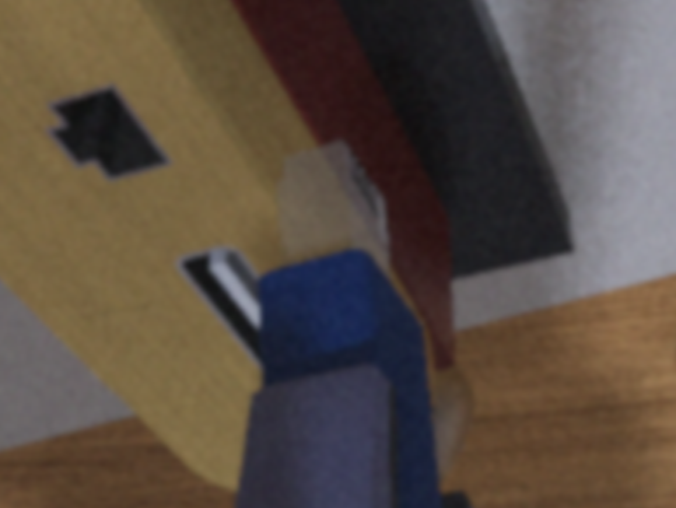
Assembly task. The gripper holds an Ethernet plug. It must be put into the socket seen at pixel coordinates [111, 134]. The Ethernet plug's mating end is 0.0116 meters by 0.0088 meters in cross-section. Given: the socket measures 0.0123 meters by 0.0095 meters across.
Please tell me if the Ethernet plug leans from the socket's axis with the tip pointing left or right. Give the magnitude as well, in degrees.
5.0° left
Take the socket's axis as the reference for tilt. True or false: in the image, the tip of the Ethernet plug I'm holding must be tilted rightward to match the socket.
True
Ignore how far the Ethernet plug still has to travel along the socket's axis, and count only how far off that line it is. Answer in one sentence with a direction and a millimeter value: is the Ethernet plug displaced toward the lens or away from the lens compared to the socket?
It is displaced 6 mm toward the lens.
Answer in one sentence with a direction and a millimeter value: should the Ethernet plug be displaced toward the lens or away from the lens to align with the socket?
It should be displaced 6 mm away from the lens.
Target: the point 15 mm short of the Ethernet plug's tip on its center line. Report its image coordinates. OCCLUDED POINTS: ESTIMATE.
(343, 300)
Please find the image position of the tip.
(334, 177)
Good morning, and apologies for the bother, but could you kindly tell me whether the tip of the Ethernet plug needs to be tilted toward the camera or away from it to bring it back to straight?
Away
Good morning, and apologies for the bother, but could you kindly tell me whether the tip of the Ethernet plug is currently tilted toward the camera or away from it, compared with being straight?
Toward
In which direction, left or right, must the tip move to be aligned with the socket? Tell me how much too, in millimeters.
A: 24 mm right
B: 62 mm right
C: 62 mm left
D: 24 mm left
D
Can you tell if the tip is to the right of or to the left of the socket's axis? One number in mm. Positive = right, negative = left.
24
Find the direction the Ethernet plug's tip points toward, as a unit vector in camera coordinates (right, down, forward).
[-0.07, -0.88, 0.46]
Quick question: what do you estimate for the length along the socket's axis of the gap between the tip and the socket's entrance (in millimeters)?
8
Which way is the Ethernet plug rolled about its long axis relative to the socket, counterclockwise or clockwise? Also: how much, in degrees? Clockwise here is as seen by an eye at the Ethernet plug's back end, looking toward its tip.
0.0°
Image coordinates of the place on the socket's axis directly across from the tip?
(103, 190)
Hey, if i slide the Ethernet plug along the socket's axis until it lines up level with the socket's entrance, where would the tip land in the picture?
(335, 121)
